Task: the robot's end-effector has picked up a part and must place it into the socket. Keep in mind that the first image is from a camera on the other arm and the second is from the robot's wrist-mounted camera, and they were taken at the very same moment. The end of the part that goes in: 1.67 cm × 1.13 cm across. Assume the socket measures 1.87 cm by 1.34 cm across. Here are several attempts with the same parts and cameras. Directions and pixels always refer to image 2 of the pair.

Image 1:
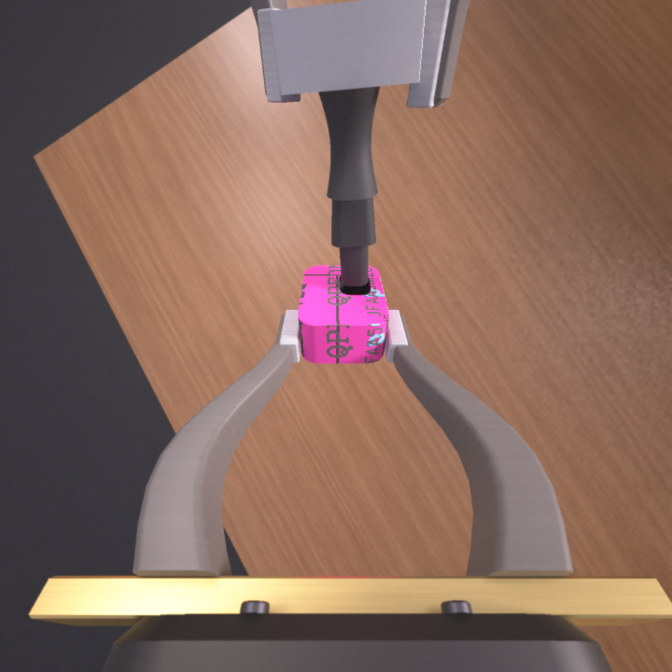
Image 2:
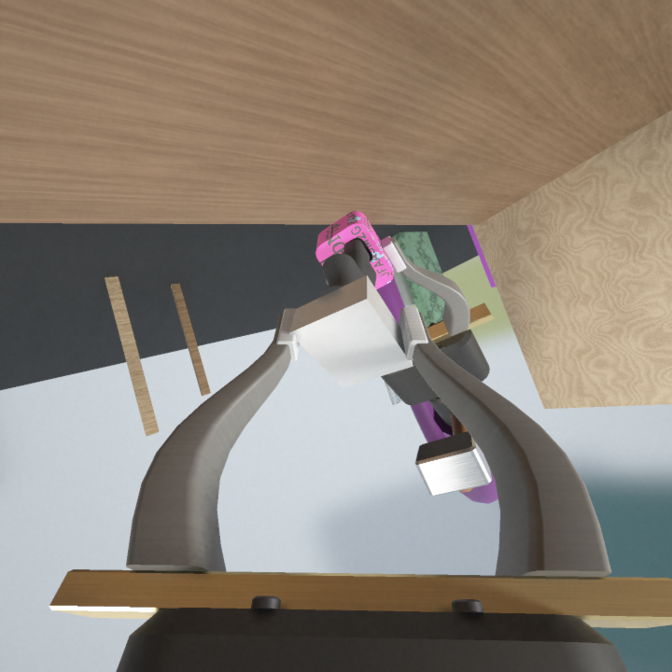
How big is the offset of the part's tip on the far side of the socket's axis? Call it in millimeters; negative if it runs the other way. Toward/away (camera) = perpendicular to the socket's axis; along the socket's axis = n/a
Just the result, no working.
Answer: -2
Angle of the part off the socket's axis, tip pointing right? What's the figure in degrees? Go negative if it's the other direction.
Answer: +4
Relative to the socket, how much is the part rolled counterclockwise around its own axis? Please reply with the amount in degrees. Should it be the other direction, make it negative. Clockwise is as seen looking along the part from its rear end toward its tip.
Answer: -2
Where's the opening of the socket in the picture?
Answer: [358, 252]
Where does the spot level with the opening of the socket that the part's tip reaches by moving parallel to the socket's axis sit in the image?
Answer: [356, 250]
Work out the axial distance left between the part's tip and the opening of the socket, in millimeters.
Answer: 2 mm

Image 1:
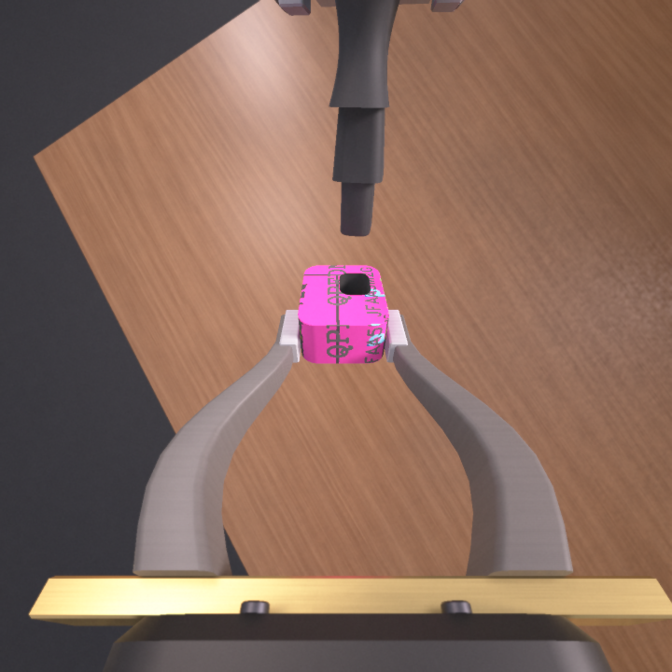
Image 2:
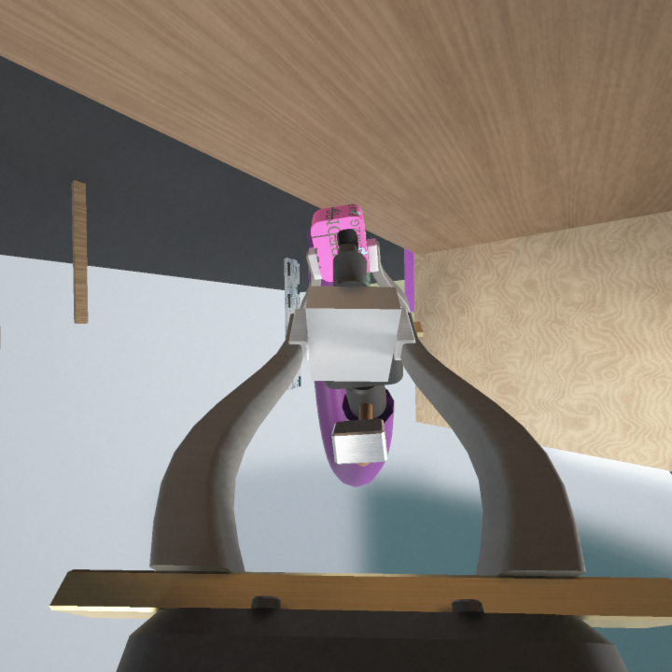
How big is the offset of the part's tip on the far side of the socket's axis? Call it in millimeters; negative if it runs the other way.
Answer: -3
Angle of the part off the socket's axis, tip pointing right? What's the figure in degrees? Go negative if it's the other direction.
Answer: 0
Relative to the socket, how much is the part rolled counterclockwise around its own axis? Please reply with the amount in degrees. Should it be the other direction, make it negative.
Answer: -10
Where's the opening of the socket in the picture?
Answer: [347, 242]
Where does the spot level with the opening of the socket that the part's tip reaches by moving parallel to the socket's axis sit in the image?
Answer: [346, 238]
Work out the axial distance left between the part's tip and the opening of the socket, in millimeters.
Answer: 23 mm

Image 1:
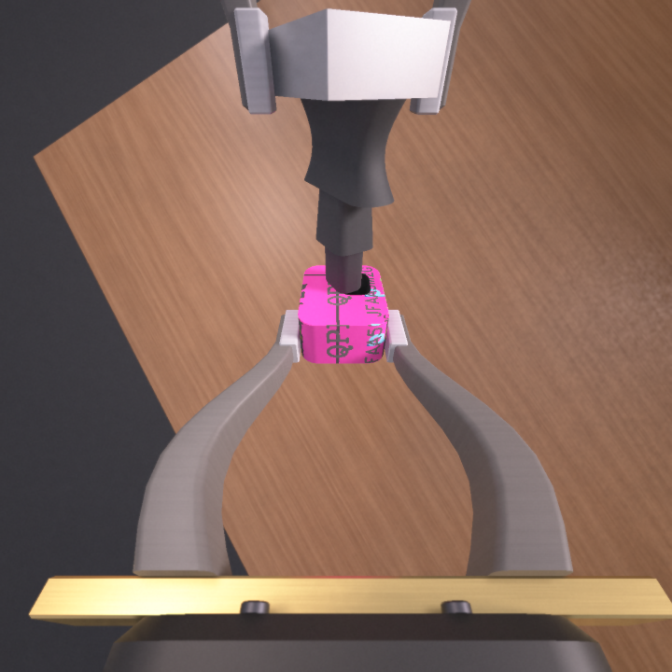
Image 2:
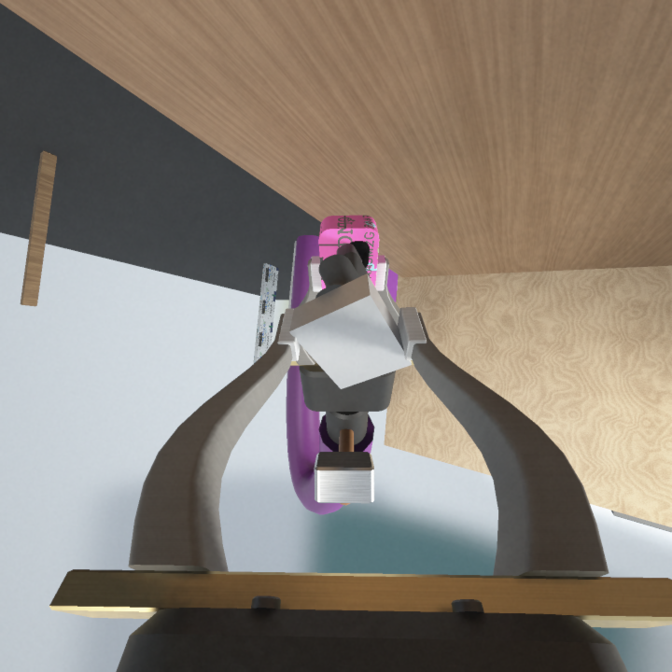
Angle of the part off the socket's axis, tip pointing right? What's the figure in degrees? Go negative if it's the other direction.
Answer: 0
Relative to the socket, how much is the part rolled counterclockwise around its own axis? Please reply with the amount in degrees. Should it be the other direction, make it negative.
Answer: +29
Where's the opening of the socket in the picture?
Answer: [357, 255]
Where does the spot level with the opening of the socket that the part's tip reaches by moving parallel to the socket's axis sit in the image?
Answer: [349, 256]
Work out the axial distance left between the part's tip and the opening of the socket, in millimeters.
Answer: 0 mm
